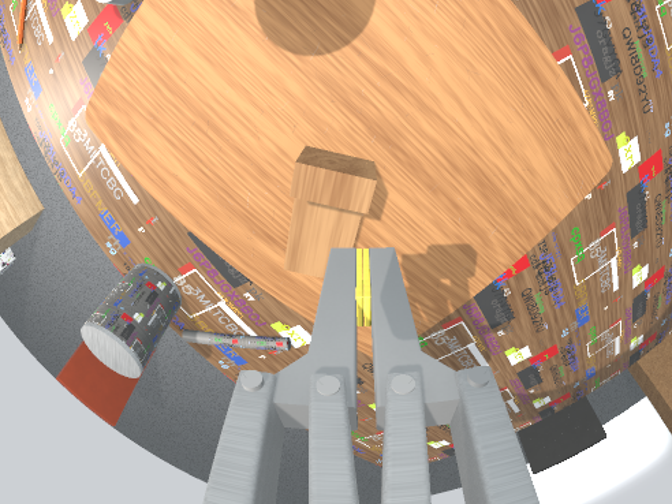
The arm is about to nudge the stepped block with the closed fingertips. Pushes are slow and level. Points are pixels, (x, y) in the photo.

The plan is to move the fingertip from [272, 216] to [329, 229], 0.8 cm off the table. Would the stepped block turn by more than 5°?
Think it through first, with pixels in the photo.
In the photo, it goes mostly right.
The center of mass is at [328, 204].
The push's line passes below the center of mass.
Pushing right, below the center of mass, turns it counterclockwise.
Answer: Yes.
